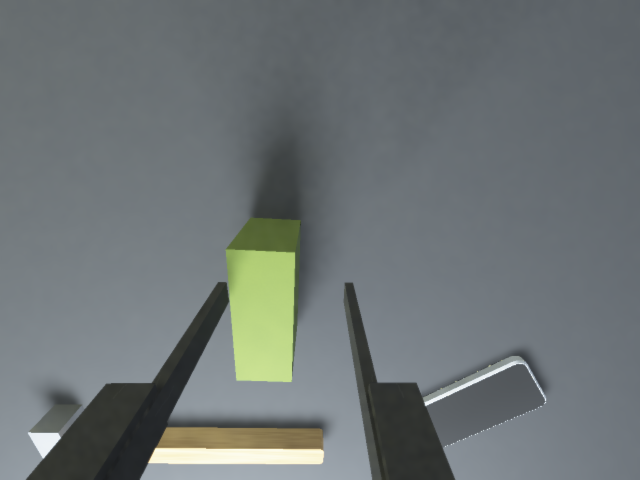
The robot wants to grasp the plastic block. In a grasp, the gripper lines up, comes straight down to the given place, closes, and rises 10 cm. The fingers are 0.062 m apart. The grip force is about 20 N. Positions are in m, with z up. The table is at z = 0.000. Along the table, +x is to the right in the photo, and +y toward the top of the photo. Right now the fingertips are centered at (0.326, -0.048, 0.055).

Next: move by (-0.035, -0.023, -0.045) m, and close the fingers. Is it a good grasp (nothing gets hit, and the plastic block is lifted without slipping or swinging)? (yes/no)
no

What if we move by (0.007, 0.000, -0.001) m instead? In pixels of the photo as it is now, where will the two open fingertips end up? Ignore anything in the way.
(242, 289) and (356, 289)

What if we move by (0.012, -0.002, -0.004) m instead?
(253, 289) and (364, 289)
